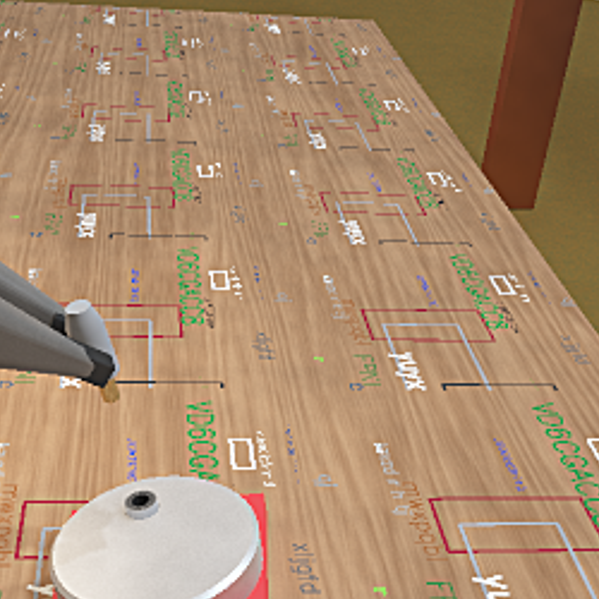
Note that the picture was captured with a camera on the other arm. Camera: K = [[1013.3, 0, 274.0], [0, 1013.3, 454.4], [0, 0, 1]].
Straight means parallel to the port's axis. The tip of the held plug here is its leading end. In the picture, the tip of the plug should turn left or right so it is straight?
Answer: left
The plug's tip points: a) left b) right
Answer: b
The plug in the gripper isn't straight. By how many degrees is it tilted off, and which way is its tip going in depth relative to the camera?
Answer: 5°, tip away from the camera
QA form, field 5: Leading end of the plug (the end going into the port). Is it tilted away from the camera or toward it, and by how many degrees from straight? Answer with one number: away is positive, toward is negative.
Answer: 5°
